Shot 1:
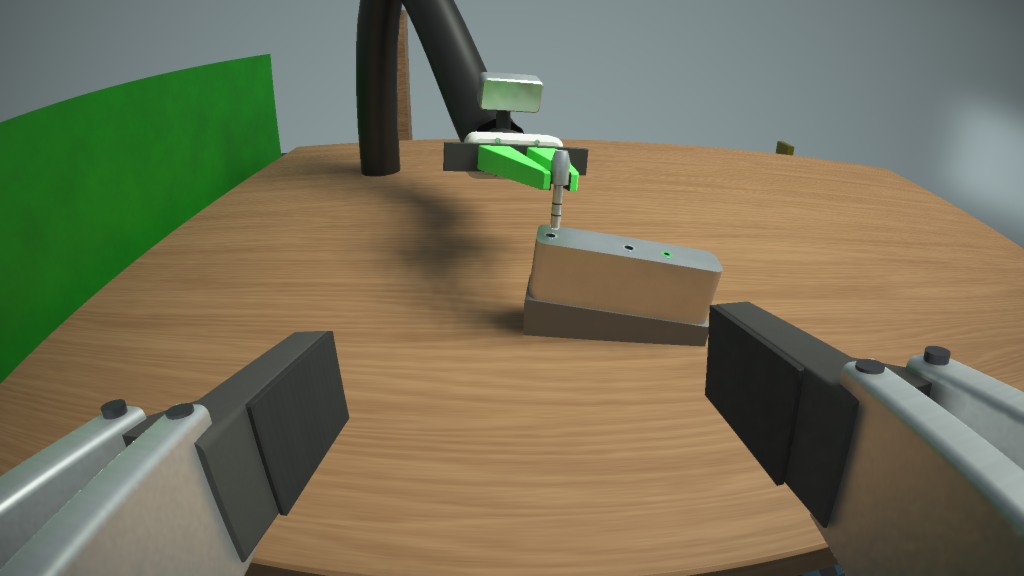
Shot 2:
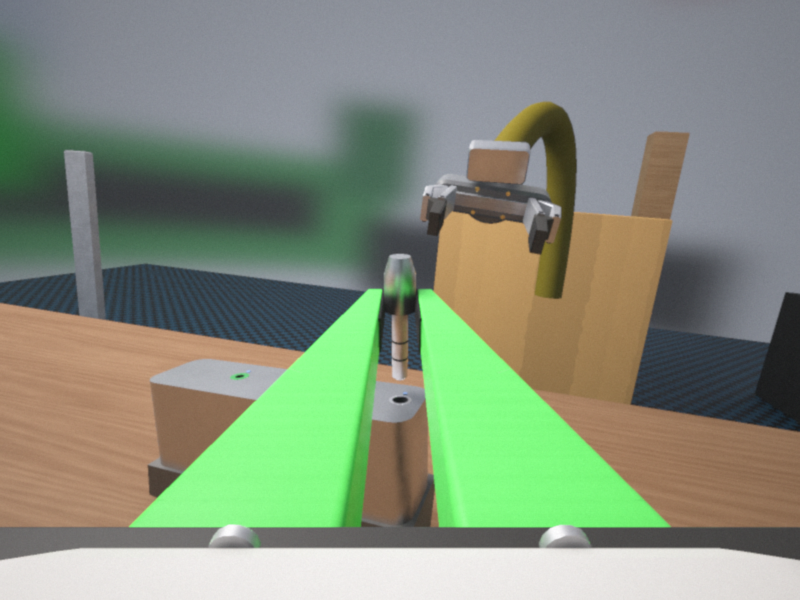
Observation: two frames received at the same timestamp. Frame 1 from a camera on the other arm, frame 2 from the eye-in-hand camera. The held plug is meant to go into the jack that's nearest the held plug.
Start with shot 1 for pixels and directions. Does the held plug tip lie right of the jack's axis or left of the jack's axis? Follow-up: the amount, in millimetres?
2.0 mm right
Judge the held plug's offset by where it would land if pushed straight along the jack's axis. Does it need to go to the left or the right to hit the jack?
left
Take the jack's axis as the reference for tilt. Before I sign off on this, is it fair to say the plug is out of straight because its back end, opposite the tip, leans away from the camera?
Yes
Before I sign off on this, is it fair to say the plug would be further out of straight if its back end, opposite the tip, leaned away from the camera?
Yes
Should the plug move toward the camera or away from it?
away
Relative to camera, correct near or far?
Far
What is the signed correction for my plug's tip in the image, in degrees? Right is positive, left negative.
-3°
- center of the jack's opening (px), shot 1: (550, 235)
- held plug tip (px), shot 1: (554, 228)
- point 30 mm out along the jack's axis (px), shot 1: (556, 193)
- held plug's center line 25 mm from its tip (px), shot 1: (558, 191)
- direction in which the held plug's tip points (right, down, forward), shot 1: [-0.06, 0.93, 0.36]
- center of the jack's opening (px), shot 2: (400, 399)
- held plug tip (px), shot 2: (399, 377)
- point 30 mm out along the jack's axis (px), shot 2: (399, 328)
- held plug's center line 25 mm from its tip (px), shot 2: (399, 321)
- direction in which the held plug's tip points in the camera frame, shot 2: [0.00, 0.94, 0.33]
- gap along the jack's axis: 7.4 mm
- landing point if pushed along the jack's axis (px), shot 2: (400, 394)
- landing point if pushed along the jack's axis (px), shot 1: (553, 238)
